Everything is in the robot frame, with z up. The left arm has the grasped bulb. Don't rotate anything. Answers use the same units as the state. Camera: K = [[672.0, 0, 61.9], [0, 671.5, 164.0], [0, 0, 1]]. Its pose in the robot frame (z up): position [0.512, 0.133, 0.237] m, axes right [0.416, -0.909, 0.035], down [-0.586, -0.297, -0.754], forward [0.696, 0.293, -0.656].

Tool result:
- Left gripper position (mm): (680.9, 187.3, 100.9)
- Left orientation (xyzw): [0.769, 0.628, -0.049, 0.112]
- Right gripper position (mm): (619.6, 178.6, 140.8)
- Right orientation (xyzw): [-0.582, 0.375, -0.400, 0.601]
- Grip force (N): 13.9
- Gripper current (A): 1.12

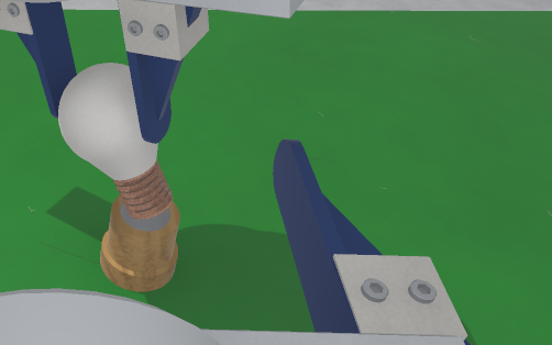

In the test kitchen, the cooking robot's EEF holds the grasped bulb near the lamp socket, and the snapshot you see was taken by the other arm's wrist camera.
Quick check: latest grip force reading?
13.9 N
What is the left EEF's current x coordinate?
680.9 mm
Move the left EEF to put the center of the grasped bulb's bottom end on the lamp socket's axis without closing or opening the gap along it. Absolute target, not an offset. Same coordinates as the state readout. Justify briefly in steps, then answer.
Now at (680.9, 187.3, 100.9)
Move by (0.4, 1.7, 0.0)
x: 680.9 + 0.4 = 681.3
y: 187.3 + 1.7 = 189.0
z: 100.9 + 0.0 = 100.9
Answer: (681.3, 189.0, 100.9)
